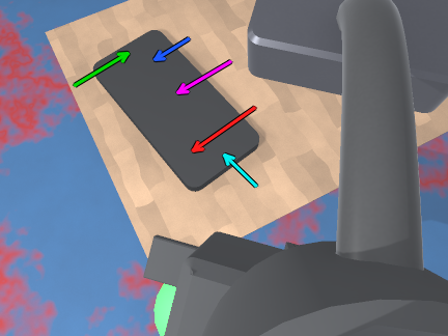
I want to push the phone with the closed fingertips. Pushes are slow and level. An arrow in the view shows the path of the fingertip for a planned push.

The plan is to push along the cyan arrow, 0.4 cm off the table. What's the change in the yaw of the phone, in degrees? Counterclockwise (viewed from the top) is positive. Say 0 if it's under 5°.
0
